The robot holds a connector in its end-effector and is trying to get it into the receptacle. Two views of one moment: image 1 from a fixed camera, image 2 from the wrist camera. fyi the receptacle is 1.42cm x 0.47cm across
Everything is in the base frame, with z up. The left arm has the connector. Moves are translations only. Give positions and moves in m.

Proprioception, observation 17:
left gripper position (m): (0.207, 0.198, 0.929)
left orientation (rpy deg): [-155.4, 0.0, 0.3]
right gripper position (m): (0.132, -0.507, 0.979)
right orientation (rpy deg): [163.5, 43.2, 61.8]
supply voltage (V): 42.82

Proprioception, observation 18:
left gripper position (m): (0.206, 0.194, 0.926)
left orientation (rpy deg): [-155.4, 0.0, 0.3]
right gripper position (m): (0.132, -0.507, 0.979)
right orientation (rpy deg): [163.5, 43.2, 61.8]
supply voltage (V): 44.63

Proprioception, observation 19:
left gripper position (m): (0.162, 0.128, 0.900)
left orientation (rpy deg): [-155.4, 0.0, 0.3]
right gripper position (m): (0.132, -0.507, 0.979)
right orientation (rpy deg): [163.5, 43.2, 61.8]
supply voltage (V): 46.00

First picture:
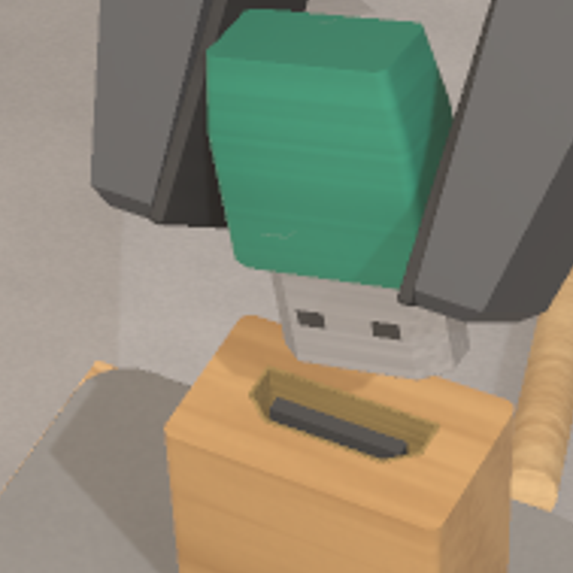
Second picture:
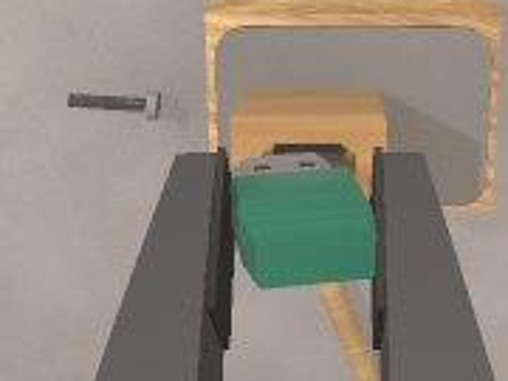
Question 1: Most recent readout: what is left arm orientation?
[-155.4, 0.0, 0.3]
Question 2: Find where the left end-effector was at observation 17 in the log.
(0.207, 0.198, 0.929)
